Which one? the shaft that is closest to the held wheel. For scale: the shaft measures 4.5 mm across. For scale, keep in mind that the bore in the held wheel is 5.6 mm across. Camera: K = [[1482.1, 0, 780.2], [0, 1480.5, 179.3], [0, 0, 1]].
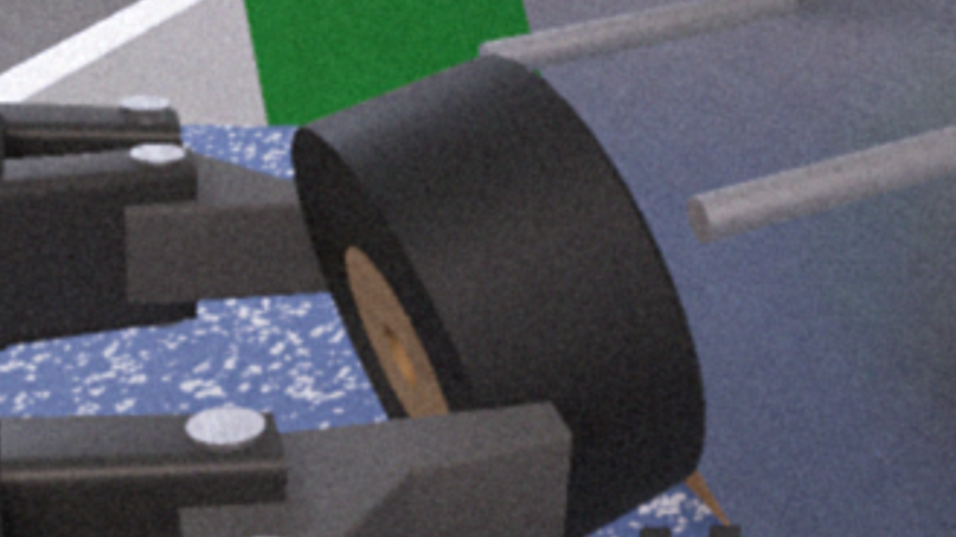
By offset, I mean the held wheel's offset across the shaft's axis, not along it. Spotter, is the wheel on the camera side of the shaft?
Yes
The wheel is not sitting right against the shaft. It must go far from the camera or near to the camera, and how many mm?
Far from the camera, by 1.5 mm.
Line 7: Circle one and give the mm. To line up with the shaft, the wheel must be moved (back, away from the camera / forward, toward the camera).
Back, away from the camera, 1.5 mm
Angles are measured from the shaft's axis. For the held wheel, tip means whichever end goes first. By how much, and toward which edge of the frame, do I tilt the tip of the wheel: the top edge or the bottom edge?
9° toward the bottom edge
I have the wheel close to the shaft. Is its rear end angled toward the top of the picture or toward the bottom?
Bottom
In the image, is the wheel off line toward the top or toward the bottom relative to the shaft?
Toward the bottom
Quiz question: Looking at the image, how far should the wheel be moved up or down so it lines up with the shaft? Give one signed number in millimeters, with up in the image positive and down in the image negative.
+1.4 mm
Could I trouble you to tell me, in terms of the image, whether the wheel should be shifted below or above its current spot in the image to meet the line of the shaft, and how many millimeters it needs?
Above, 1.4 mm
